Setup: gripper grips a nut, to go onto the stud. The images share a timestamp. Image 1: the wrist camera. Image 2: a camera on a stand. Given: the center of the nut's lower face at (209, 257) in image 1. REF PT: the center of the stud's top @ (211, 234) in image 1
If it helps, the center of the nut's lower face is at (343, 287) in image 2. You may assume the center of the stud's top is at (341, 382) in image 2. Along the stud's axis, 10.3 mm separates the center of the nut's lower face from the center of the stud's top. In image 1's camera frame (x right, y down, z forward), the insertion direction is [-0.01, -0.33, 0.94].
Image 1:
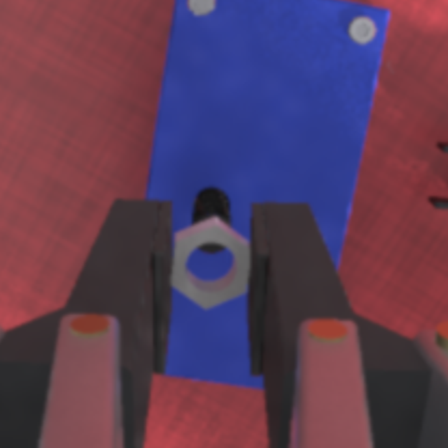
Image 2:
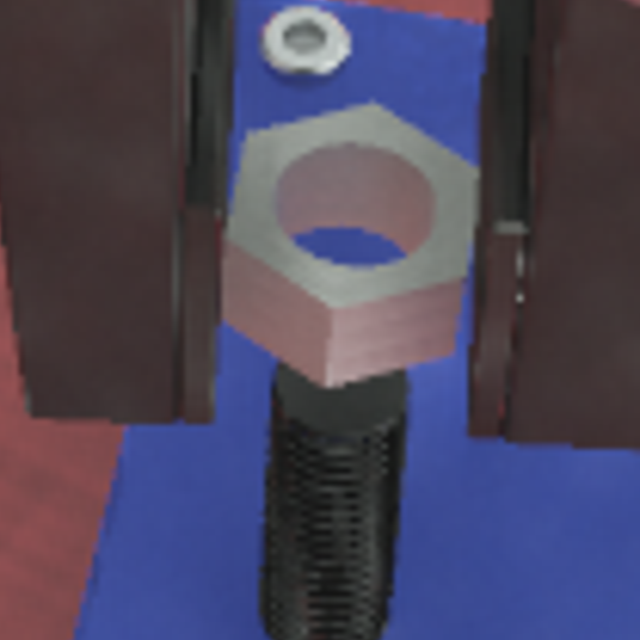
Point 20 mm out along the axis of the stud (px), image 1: (211, 268)
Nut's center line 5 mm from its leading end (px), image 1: (210, 264)
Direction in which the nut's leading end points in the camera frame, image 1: [-0.05, -0.27, 0.96]
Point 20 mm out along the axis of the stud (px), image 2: (358, 159)
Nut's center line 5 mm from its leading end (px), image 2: (352, 226)
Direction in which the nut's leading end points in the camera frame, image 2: [-0.02, 0.61, 0.79]
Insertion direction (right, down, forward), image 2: [0.03, 0.56, 0.83]
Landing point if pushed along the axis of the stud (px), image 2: (335, 398)
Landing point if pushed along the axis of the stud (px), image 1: (209, 240)
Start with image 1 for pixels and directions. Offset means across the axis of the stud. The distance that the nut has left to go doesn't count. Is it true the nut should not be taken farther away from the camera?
Yes
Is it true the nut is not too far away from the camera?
No
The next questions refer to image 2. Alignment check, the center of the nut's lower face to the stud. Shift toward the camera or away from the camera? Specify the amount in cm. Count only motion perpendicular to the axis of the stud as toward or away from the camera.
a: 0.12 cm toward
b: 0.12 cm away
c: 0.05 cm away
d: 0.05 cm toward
b
